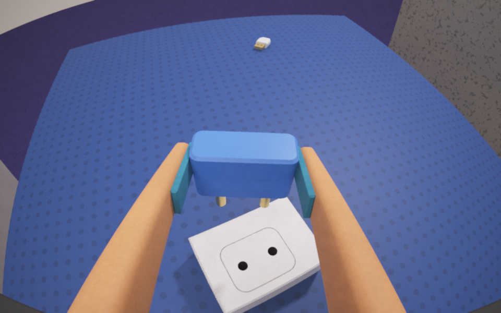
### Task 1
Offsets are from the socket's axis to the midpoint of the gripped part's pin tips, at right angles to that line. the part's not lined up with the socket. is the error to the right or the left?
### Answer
to the left

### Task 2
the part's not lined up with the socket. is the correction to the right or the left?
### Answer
to the right

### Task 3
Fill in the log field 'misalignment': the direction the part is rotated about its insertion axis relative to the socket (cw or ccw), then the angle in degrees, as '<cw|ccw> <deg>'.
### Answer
cw 29

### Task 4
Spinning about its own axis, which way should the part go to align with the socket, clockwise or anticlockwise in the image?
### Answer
It should go anticlockwise.

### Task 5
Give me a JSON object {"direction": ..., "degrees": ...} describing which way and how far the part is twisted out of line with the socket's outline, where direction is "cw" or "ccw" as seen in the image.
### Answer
{"direction": "cw", "degrees": 29}

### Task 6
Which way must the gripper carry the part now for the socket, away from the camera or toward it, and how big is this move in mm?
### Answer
Toward the camera, 10 mm.

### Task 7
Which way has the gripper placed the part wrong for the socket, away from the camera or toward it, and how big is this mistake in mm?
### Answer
Away from the camera, 10 mm.

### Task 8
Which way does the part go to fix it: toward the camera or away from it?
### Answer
Toward the camera, 10 mm.
